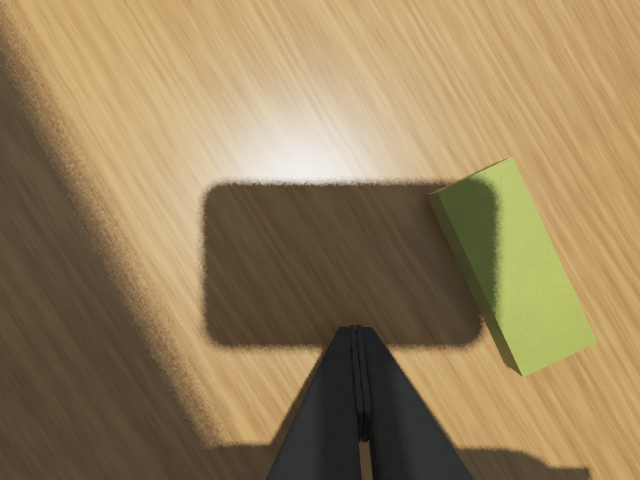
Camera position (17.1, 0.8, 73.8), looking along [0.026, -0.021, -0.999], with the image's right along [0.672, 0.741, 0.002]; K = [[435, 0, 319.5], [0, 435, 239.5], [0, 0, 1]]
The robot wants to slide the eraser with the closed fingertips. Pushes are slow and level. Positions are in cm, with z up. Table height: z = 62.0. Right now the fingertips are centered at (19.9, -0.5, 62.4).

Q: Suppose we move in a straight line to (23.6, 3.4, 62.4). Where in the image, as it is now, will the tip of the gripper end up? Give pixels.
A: (557, 343)

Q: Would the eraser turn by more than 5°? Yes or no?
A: Yes
